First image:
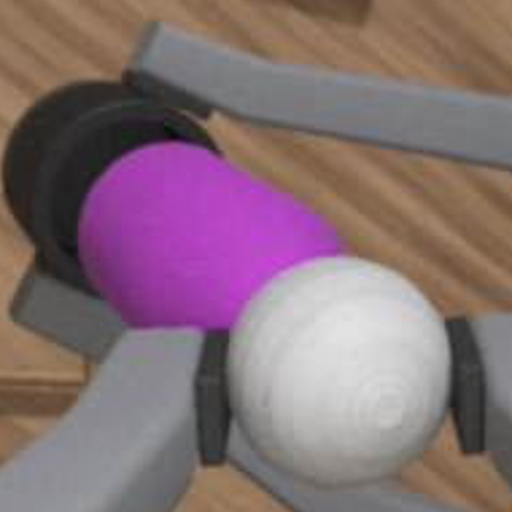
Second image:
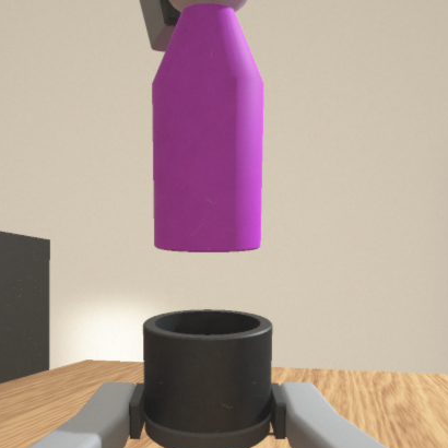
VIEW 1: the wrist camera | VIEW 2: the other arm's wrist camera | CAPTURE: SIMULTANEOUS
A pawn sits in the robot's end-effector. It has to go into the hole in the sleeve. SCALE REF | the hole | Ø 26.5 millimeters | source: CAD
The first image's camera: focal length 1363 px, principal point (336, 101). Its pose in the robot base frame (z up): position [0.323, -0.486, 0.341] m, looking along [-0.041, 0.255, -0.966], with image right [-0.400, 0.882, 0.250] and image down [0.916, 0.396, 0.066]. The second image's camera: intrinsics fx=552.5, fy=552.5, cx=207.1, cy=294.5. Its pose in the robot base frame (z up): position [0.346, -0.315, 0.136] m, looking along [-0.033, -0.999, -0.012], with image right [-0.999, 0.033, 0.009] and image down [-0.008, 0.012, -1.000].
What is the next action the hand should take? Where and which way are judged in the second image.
It's lined up and straight, so push it straight in.
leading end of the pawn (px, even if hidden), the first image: (166, 230)
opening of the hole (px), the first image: (133, 202)
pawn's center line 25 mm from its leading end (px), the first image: (220, 274)
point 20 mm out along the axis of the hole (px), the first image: (168, 231)
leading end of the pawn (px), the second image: (207, 247)
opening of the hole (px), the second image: (207, 322)
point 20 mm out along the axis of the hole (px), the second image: (207, 242)
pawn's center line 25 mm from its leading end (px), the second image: (207, 141)
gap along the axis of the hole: 18.8 mm
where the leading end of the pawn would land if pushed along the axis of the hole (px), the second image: (207, 322)
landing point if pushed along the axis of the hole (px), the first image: (133, 202)
